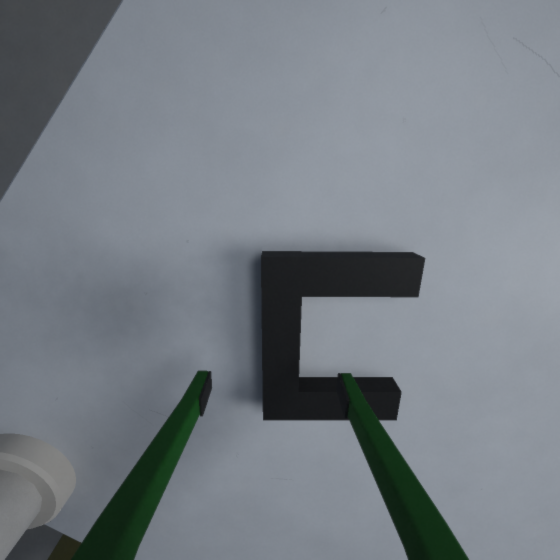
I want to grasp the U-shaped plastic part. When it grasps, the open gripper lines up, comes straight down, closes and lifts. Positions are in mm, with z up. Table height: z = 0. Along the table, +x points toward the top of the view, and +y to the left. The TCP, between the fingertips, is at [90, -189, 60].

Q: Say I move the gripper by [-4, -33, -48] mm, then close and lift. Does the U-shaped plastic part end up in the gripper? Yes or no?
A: No

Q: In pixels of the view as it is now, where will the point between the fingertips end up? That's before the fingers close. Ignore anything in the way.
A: [321, 340]

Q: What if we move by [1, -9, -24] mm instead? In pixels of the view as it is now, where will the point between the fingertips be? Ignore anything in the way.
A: [288, 353]

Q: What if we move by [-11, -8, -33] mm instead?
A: [287, 361]
